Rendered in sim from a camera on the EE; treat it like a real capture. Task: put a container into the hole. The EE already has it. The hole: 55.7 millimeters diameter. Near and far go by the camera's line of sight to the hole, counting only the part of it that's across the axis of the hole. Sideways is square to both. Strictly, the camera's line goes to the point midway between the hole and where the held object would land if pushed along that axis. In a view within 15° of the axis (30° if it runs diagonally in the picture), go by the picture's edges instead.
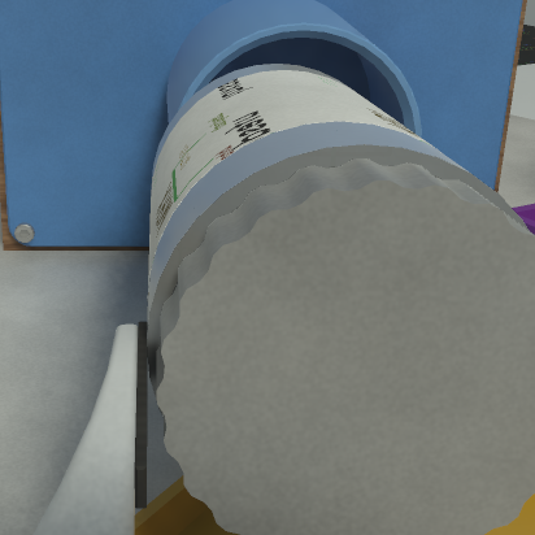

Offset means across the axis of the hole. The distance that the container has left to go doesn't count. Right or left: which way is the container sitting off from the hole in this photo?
left

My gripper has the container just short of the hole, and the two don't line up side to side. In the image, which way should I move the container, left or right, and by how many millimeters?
Right, 8.6 mm

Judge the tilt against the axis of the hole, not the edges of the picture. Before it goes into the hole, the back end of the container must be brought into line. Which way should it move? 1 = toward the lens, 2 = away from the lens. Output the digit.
2

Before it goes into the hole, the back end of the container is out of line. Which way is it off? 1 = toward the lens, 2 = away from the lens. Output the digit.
1

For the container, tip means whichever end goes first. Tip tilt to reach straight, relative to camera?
5° toward the camera.
